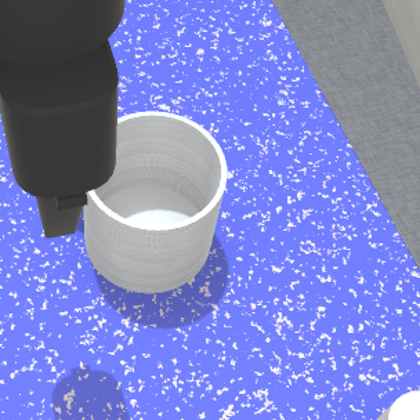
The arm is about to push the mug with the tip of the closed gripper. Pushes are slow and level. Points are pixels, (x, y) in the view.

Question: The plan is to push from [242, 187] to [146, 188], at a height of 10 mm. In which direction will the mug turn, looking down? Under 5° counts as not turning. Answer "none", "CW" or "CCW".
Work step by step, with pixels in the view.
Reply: In the view, it goes mostly left.
The center of mass is at [142, 206]. Projected to the push's height, it's at [140, 225].
The push's line passes above the center of mass.
Pushing left, above the center of mass, turns it counterclockwise.
Answer: CCW
